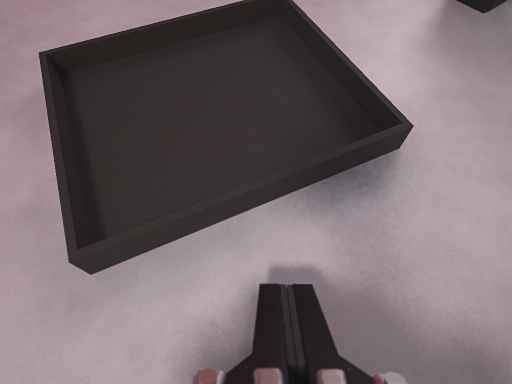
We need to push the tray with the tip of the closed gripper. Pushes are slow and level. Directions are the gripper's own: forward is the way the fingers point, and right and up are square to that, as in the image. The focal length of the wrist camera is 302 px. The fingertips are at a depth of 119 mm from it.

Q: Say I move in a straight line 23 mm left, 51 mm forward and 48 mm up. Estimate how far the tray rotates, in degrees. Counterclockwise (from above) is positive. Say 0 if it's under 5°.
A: 0

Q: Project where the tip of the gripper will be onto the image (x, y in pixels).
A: (236, 161)

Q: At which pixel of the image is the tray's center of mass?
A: (211, 104)
